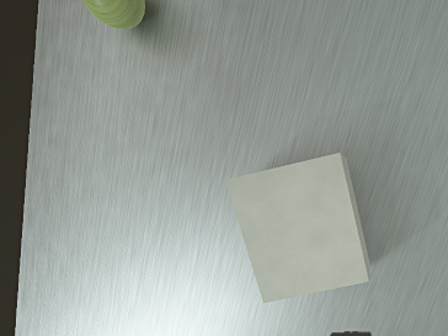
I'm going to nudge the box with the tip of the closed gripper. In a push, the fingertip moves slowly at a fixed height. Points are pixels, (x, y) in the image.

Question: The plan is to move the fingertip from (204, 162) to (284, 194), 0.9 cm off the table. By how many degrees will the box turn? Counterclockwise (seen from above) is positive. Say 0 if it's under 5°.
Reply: -19
